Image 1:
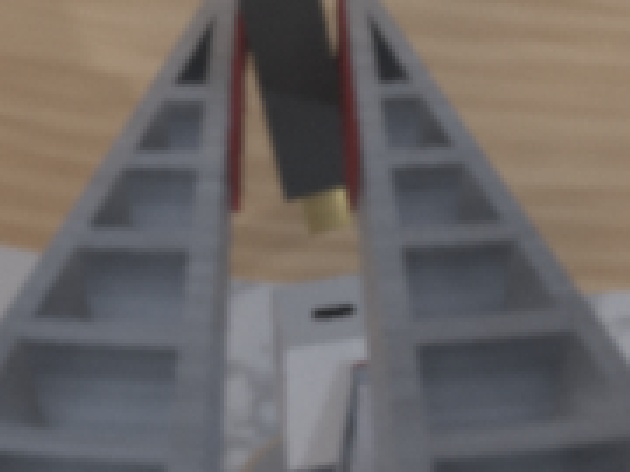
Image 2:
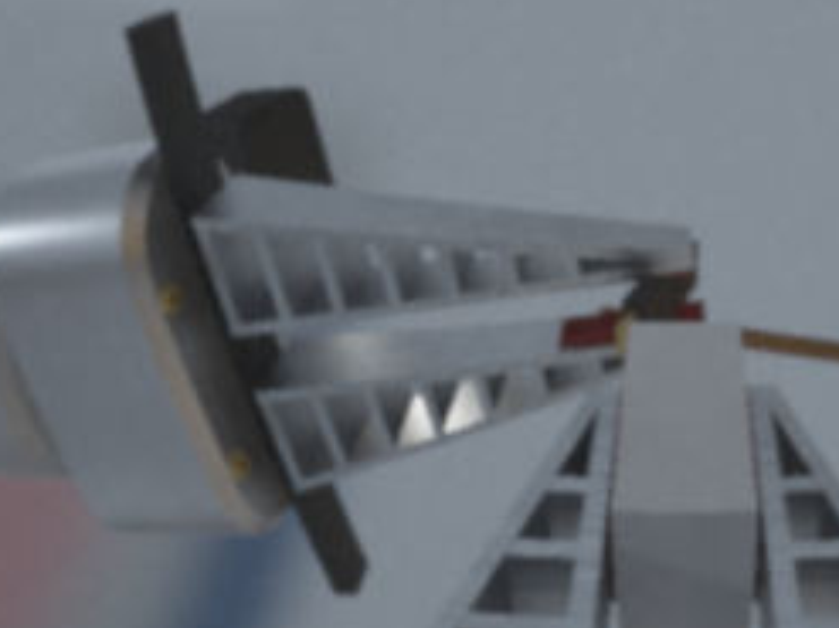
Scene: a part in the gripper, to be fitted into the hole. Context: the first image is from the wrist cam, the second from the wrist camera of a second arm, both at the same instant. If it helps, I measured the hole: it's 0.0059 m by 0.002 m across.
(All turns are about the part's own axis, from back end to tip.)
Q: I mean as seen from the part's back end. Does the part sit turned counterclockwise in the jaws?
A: Yes
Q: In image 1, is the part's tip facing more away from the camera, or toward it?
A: Away
